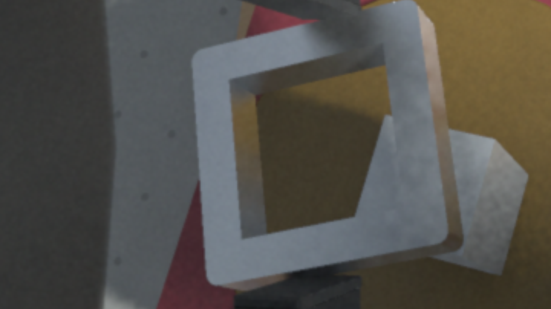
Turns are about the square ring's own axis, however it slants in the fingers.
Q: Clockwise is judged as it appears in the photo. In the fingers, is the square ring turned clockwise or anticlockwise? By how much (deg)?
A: 11.8° anticlockwise

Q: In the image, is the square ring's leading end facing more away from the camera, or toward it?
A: away

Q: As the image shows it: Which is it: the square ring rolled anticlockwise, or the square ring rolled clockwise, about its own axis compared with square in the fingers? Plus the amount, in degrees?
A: 11.8° anticlockwise

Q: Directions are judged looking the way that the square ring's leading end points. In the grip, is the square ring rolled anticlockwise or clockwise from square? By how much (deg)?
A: 11.8° anticlockwise

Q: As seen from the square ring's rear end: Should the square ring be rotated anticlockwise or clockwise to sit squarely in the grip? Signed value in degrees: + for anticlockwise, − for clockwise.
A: -11.8
